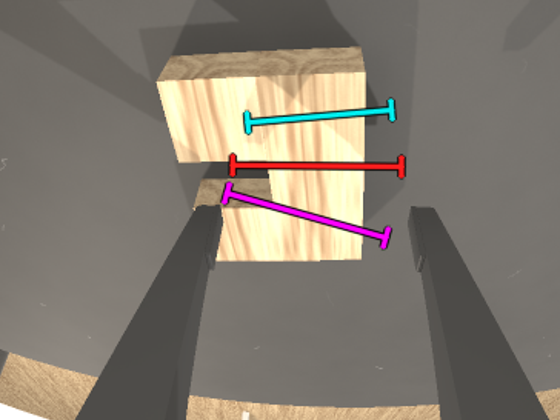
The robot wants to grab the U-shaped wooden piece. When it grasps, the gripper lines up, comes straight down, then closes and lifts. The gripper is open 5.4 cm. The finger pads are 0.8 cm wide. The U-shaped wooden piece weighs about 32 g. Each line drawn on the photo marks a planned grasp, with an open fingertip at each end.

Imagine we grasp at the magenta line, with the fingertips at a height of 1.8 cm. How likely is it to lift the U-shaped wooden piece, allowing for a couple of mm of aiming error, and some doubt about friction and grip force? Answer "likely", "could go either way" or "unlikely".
unlikely
